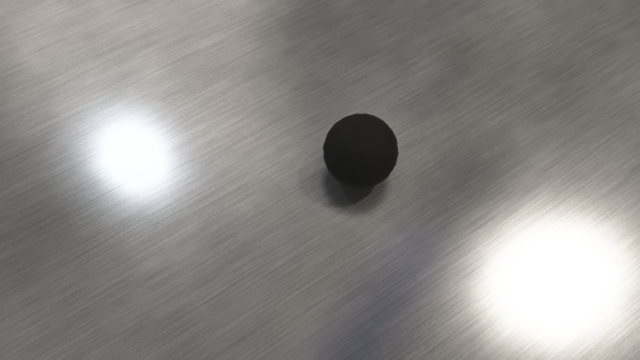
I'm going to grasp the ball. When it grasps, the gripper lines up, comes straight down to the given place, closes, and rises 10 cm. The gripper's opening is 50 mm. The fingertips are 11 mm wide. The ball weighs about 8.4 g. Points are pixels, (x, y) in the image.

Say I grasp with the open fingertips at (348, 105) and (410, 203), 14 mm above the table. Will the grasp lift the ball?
Yes
